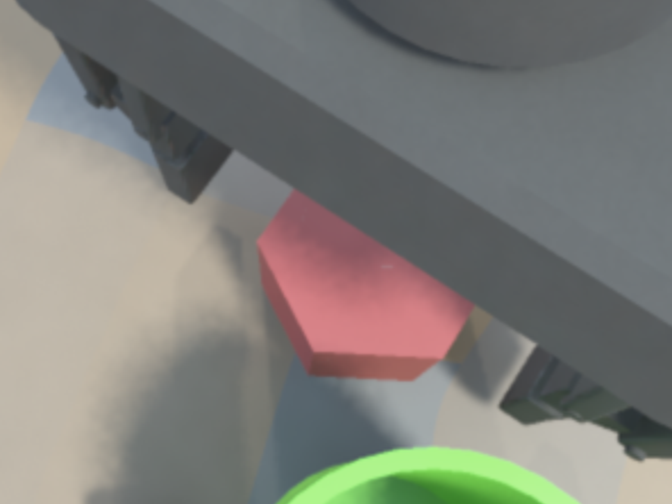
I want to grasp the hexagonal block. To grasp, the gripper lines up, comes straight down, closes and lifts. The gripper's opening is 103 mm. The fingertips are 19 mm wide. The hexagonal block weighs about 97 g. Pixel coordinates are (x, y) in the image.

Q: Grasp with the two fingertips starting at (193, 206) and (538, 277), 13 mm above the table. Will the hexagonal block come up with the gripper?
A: Yes.
